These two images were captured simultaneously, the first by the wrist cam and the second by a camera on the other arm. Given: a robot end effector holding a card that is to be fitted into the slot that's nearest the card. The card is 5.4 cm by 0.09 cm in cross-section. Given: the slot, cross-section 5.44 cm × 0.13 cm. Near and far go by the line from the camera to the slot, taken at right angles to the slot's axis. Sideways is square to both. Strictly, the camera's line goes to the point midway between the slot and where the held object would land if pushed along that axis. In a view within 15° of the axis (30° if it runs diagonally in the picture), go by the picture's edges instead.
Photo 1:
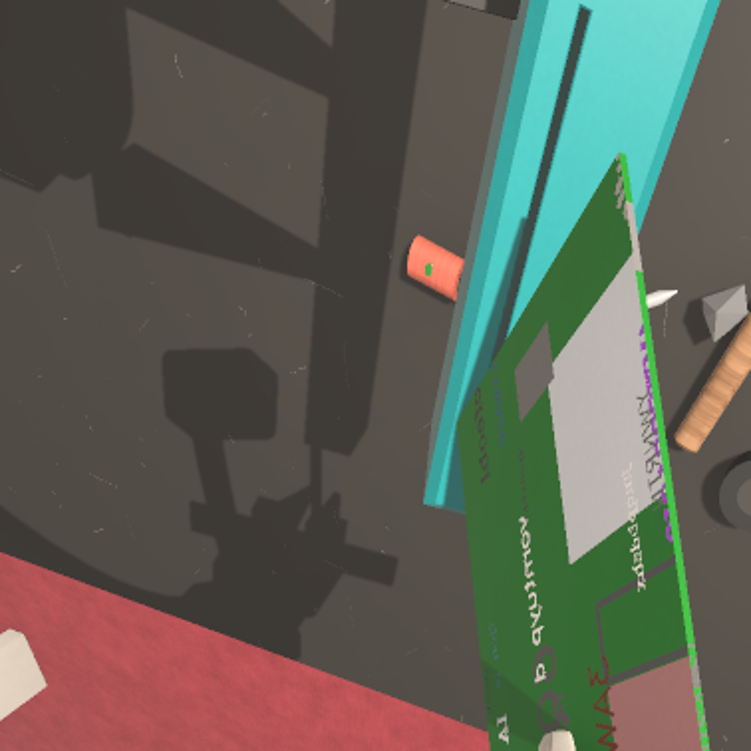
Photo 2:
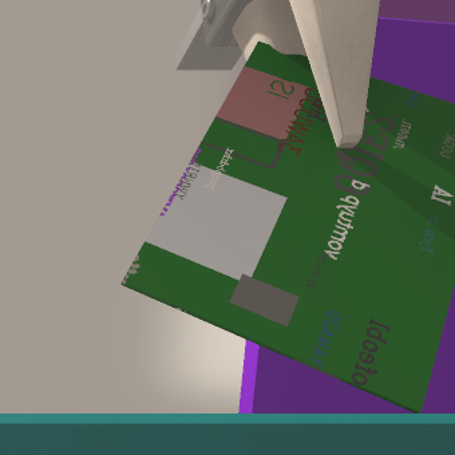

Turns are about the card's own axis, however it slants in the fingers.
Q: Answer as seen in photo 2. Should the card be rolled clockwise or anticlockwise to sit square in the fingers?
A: clockwise

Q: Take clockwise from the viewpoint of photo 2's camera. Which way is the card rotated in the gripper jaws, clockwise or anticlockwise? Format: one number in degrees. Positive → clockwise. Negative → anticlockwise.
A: -9

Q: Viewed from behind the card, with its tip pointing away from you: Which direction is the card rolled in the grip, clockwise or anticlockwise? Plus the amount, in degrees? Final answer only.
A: 9° clockwise

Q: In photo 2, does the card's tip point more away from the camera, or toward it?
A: toward

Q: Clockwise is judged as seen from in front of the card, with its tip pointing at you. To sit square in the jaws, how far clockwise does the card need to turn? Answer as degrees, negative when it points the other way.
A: +9
